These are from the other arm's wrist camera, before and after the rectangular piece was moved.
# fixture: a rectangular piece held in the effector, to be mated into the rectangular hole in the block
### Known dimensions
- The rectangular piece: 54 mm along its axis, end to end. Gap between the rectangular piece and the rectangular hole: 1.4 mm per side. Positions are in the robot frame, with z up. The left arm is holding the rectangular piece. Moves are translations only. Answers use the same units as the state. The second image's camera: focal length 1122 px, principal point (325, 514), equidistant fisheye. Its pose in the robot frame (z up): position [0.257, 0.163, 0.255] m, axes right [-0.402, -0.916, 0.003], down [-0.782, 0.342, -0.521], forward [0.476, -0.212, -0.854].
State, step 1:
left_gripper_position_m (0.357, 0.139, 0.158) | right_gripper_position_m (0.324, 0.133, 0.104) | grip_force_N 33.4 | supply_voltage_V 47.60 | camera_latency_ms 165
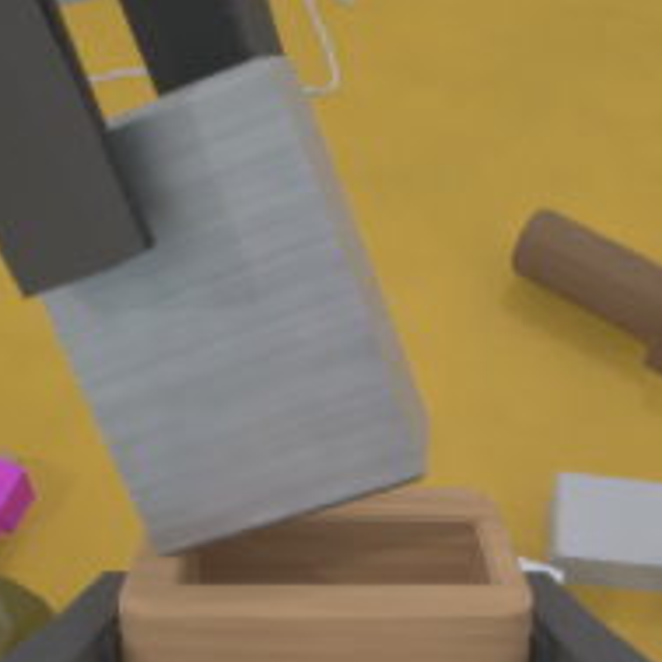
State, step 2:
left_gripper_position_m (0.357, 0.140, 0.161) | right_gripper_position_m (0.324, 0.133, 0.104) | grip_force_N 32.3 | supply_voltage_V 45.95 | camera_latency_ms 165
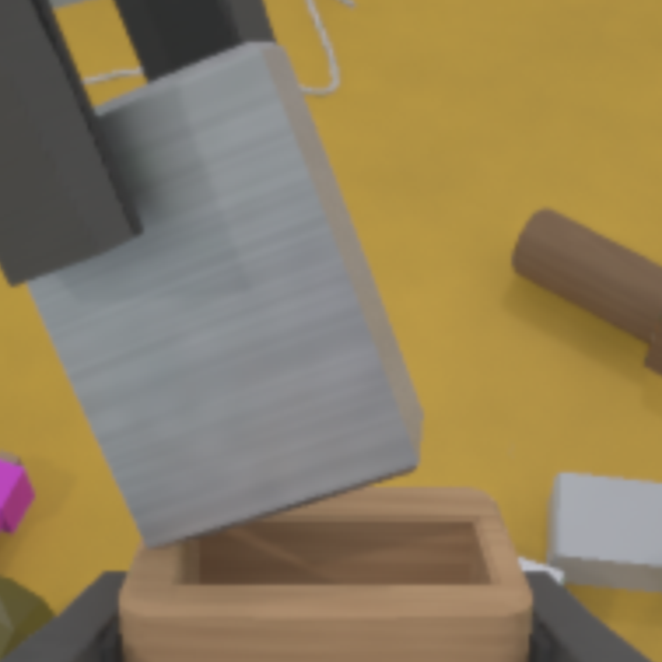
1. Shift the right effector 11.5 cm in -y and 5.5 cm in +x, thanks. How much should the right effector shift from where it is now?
(0.055, -0.115, 0.000)
